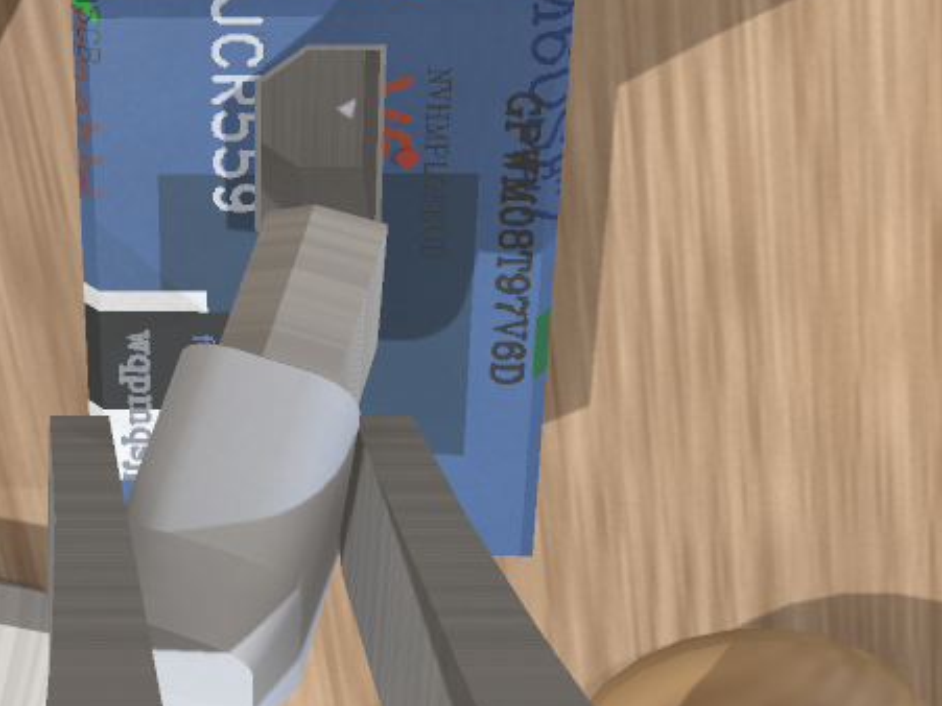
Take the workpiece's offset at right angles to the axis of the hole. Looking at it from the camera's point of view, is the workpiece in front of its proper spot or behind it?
behind

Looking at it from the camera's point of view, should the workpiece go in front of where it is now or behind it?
front

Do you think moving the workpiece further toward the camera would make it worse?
No

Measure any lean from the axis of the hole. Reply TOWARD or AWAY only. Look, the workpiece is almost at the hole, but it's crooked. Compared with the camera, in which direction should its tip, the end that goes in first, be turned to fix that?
AWAY

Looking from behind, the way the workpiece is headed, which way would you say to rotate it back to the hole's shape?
Counterclockwise.

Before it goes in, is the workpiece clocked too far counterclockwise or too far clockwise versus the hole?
clockwise

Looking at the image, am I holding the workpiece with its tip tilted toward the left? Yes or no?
No
